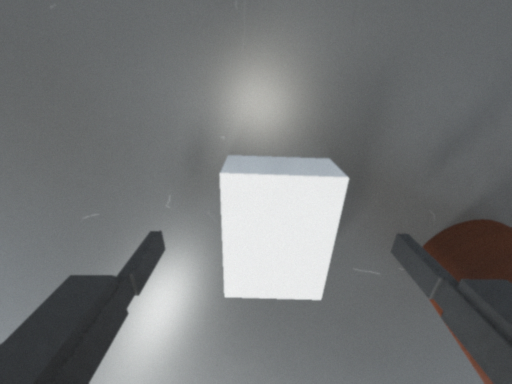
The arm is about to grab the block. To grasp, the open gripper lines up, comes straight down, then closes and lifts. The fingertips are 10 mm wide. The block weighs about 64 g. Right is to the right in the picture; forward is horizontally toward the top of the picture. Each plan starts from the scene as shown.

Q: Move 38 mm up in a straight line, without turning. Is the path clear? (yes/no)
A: yes

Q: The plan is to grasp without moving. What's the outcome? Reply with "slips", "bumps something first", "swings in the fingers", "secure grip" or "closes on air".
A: secure grip

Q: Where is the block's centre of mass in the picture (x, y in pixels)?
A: [275, 229]

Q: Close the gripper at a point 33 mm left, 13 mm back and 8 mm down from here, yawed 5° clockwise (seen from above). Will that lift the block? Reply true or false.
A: false

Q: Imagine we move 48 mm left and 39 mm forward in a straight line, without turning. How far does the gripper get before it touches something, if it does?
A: About 35 mm

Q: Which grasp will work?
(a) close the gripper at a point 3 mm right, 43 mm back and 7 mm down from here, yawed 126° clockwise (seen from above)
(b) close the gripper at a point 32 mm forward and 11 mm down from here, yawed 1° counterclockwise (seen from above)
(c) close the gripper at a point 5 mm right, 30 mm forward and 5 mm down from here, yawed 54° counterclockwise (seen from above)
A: (b)

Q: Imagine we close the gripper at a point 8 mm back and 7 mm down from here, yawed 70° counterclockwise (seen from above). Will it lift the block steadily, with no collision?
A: Yes.

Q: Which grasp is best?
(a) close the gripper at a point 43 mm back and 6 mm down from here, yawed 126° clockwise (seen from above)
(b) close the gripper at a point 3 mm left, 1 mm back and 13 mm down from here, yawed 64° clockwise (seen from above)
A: (b)
